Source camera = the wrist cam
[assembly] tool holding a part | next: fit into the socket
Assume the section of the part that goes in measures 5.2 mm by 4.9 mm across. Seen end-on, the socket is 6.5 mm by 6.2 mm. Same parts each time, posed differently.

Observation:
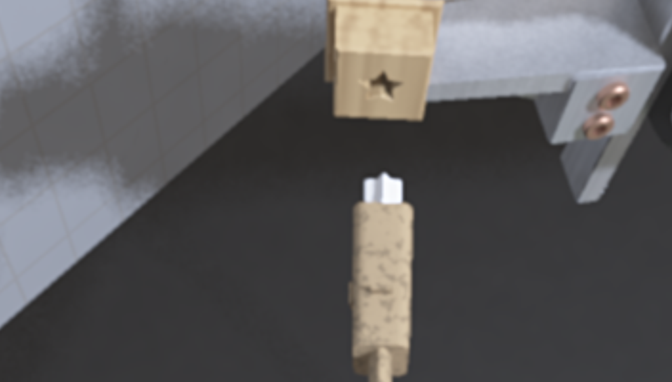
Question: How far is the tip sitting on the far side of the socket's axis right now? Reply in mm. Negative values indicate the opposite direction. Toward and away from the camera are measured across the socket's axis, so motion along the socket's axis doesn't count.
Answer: 0.0
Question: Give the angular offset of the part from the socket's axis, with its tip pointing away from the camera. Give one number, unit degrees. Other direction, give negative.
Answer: -1
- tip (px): [383, 183]
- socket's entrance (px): [381, 87]

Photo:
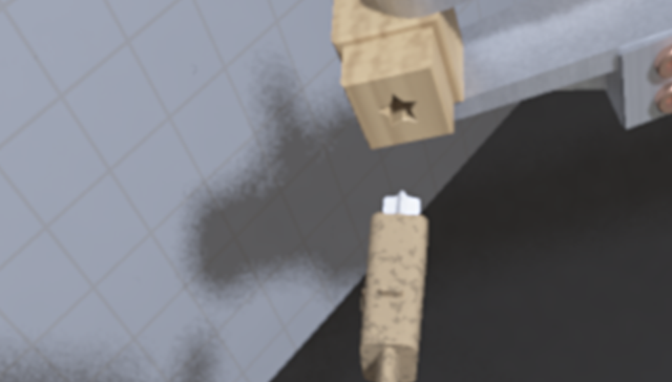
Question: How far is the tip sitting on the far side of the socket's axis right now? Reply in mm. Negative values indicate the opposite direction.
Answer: 2.0
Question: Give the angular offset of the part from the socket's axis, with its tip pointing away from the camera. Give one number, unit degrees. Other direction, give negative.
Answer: 0
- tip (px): [402, 202]
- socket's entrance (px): [399, 110]

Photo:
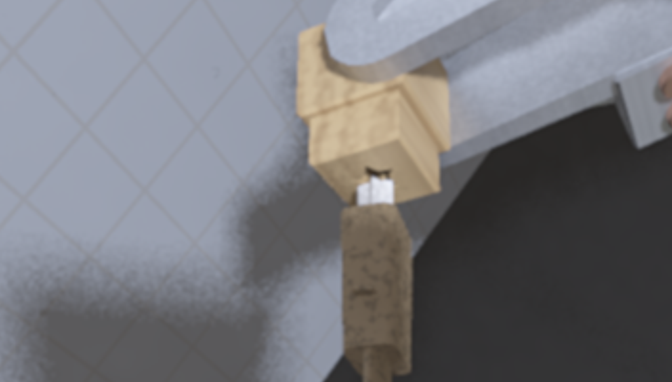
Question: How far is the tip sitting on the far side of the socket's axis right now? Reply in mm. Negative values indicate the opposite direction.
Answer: -0.2
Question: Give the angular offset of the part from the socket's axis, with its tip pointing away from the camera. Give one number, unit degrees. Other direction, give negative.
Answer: 0
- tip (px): [376, 186]
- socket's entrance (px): [376, 179]

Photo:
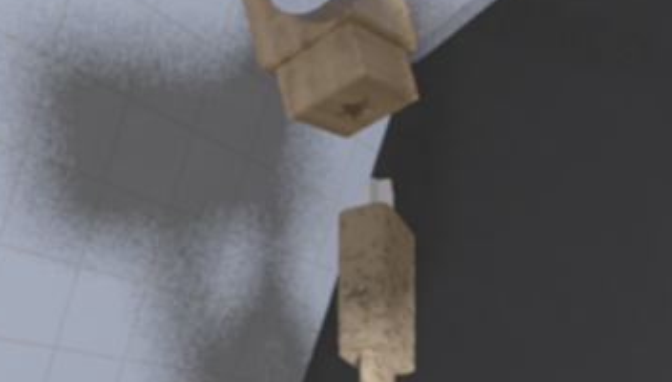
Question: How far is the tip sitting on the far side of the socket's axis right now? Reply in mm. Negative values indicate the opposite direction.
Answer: -1.3
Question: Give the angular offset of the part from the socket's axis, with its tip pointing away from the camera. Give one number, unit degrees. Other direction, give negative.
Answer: 16
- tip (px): [376, 186]
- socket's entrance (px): [355, 109]

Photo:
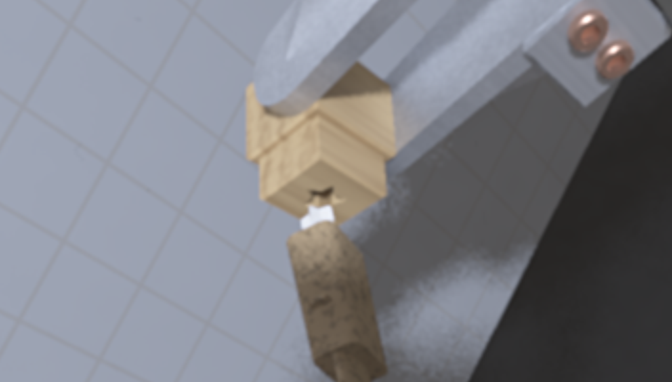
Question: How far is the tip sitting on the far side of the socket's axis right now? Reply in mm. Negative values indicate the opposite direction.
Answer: -4.3
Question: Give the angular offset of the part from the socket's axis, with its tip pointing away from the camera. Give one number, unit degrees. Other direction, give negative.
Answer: 7
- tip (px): [318, 215]
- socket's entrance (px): [323, 198]

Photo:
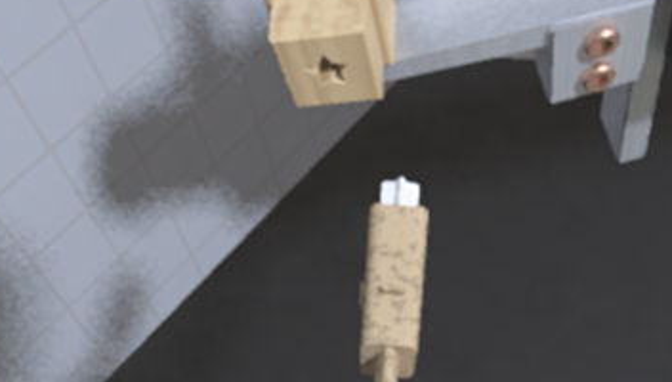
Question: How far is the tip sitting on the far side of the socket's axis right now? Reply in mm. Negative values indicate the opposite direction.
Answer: 1.3
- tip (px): [400, 187]
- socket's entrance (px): [328, 71]

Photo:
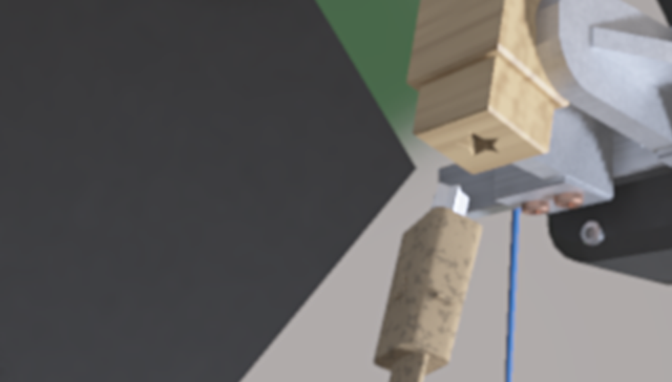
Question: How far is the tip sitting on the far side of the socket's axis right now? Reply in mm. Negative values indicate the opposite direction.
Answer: -0.8
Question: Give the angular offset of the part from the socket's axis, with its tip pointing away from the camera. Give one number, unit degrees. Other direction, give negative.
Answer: 10
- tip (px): [450, 192]
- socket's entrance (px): [479, 144]

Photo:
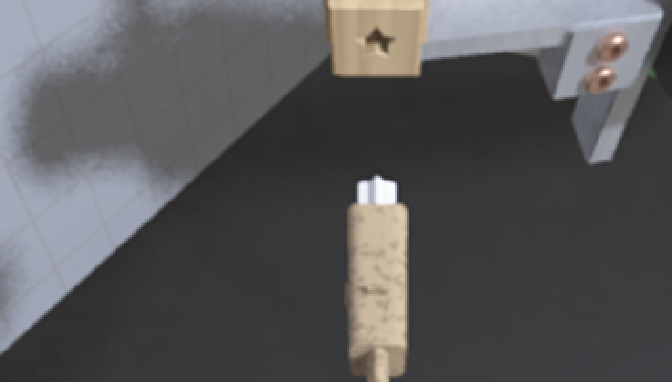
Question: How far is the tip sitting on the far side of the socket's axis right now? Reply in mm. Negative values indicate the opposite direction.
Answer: 0.0
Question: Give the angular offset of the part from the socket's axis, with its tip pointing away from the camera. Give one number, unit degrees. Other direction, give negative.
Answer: 0
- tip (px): [376, 186]
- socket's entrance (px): [376, 43]
